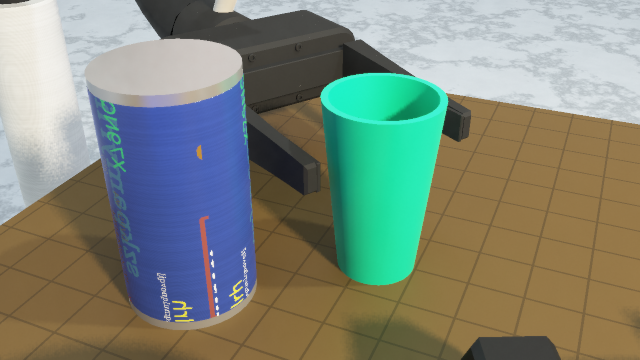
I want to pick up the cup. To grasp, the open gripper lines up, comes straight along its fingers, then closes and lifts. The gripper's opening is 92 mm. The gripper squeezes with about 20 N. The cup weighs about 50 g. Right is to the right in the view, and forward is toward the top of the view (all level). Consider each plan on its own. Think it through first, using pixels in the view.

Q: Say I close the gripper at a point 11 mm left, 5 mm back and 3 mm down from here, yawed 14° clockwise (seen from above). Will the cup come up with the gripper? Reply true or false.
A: Open fingertips: [288, 177] and [454, 147]
Their height above the table: 59 mm
Way in: clear.
The fingers overlap it by 20 mm from their tips.
Width at the pads: 51 mm
Once gripped, the pads press on it about 20° from head-on.
Weight: about 50 g
Center of mass: [379, 186]
The pads can hold that.
Answer: true

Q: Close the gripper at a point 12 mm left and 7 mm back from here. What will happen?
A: Open fingertips: [296, 184] and [441, 135]
Their height above the table: 62 mm
Way in: clear.
The fingers overlap it by 22 mm from their tips.
Width at the pads: 52 mm
Once gripped, the pads press on it about 10° from head-on.
Weight: about 50 g
Center of mass: [379, 186]
The pads can hold that.
Answer: It's held firmly, and lifts cleanly.
